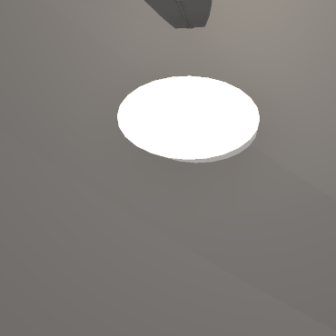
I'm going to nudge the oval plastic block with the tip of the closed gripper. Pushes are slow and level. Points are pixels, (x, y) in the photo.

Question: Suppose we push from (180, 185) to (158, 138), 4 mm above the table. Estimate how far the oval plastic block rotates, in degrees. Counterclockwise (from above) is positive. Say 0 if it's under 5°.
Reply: -23
